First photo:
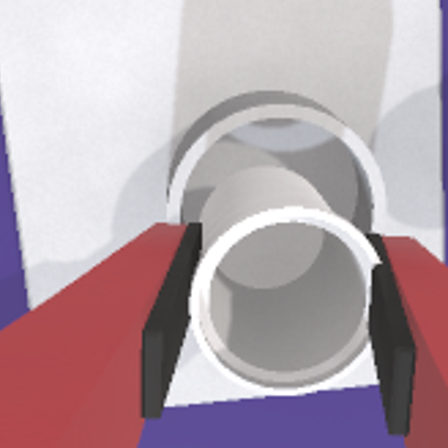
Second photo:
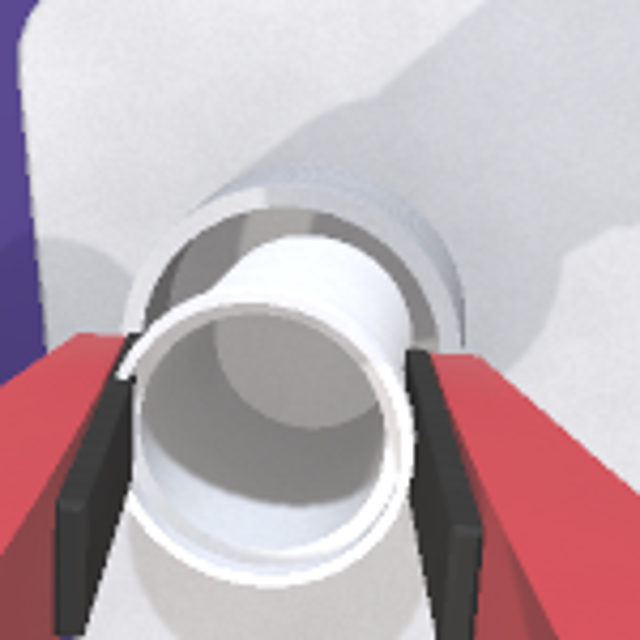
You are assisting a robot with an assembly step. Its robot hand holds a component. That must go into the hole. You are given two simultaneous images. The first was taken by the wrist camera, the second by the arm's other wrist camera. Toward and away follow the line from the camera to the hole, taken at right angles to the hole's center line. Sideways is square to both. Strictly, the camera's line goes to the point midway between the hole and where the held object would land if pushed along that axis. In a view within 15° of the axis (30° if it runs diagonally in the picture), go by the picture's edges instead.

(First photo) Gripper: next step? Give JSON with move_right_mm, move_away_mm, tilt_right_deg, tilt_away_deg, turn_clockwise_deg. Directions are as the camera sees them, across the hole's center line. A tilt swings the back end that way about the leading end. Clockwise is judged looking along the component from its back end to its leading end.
{"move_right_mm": 3.1, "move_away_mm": -1.5, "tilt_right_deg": 0, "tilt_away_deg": 0, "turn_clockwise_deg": 0}
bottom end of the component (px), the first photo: x=264, y=230
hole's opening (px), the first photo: x=277, y=214
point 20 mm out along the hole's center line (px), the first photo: x=294, y=252
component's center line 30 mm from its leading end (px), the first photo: x=287, y=296
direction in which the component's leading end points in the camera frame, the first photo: [-0.08, -0.24, 0.97]
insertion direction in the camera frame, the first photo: [-0.08, -0.24, 0.97]
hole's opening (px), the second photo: x=287, y=355
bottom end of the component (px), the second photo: x=308, y=336
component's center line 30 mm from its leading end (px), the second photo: x=261, y=431
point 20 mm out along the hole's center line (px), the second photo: x=255, y=416
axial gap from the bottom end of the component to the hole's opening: 0.7 mm
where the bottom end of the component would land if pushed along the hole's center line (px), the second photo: x=309, y=334
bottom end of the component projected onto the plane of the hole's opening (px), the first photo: x=263, y=228
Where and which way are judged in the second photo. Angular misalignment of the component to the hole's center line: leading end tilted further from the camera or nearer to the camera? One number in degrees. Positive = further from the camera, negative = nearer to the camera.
0
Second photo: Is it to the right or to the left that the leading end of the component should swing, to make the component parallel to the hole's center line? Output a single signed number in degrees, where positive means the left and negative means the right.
0
